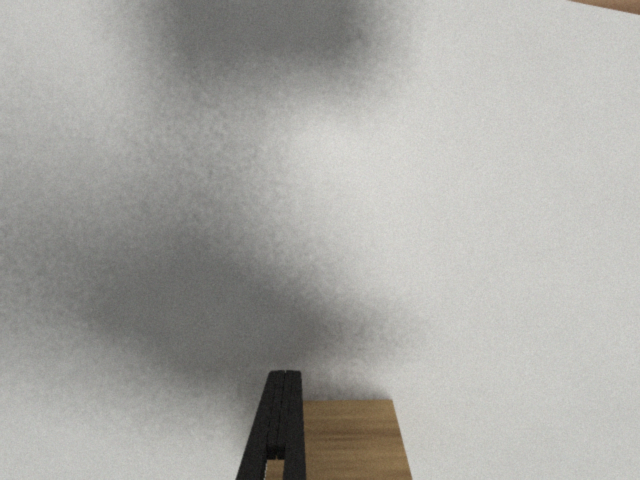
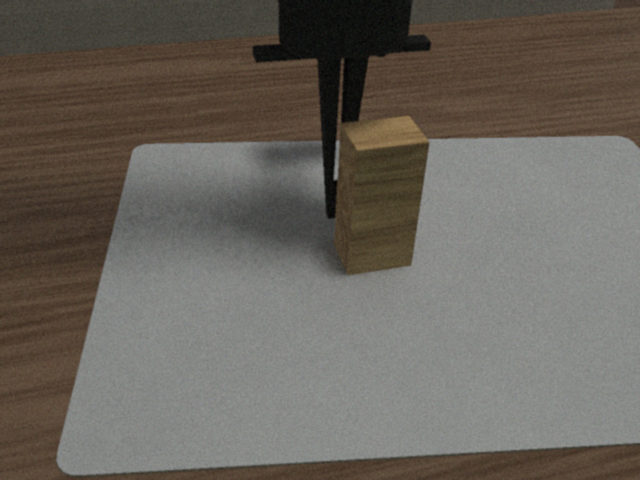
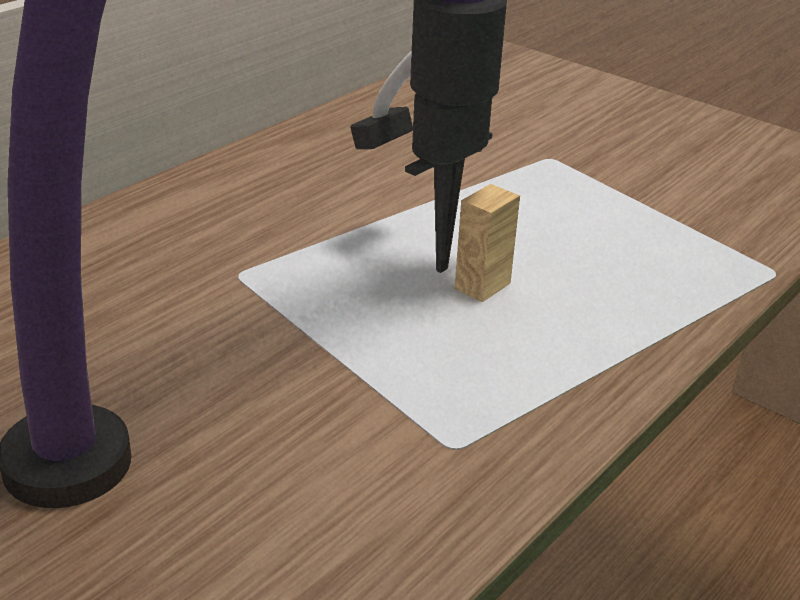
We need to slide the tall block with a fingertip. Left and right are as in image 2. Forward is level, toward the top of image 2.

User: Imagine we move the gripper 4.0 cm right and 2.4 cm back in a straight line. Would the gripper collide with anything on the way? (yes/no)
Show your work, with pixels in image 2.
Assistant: Path of the gripper's tip: (334, 216) to (394, 238)
Height above the table: 0.9 cm to 0.9 cm
After 1.9 cm, a finger hits the tall block at (388, 118).
Answer: yes
